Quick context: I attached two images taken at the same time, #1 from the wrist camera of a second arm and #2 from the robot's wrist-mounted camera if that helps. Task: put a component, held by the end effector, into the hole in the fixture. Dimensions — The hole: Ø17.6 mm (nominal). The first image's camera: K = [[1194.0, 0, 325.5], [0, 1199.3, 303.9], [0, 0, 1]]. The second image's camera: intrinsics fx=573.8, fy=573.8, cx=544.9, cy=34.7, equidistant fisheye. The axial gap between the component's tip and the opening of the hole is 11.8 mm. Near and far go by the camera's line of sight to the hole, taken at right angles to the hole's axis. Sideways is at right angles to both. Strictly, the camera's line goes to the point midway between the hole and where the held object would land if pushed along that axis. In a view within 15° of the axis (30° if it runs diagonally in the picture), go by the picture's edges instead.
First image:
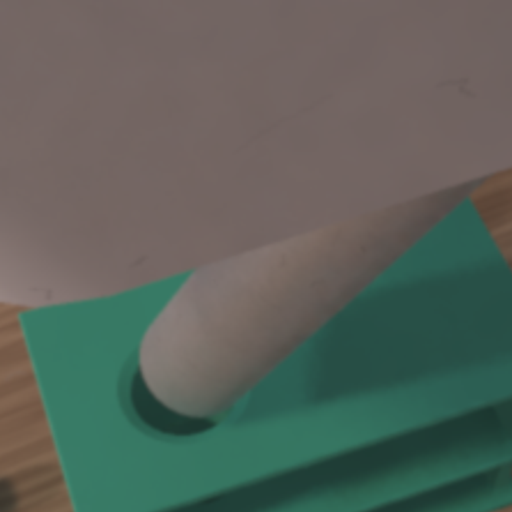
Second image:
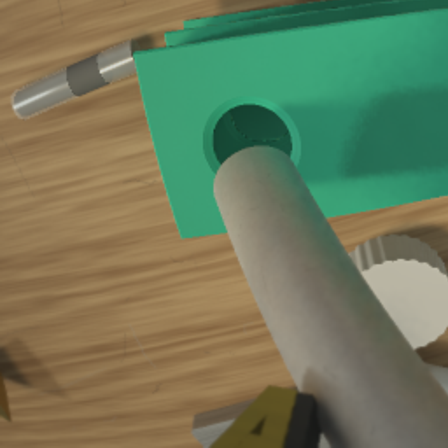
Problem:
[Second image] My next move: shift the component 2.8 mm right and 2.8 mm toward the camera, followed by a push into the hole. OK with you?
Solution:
No. That move goes the wrong way. Tilt the component's back end 23.3° left and 7.8° toward the camera, pivoting on its tip. Move the component 2.8 mm left and 2.8 mm toward the camera. Then slide it straight in.
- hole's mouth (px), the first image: (184, 384)
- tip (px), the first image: (195, 362)
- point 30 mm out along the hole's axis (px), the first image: (171, 274)
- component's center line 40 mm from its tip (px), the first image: (299, 252)
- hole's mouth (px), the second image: (251, 145)
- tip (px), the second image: (256, 183)
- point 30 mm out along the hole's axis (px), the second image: (233, 208)
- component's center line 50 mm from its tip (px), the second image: (369, 391)
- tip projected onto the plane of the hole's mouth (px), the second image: (260, 161)
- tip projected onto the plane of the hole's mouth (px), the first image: (199, 401)
